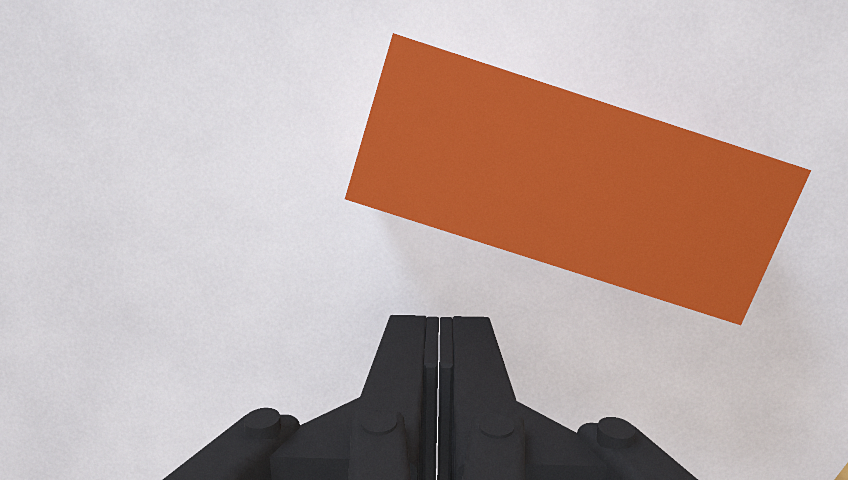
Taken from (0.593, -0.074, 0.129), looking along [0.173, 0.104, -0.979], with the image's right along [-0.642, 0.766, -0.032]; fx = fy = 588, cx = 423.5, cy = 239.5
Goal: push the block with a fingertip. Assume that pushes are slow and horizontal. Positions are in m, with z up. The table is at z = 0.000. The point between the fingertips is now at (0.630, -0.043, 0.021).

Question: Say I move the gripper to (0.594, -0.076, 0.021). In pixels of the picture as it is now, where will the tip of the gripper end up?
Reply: (430, 116)

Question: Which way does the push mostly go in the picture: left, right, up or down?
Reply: up

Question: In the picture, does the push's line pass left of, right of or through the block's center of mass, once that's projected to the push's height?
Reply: Left of it

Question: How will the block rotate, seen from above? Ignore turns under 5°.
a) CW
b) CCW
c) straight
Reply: a

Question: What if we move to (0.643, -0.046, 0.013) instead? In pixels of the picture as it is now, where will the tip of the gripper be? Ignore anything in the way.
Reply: (387, 388)

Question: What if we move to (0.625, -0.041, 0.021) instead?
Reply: (461, 359)
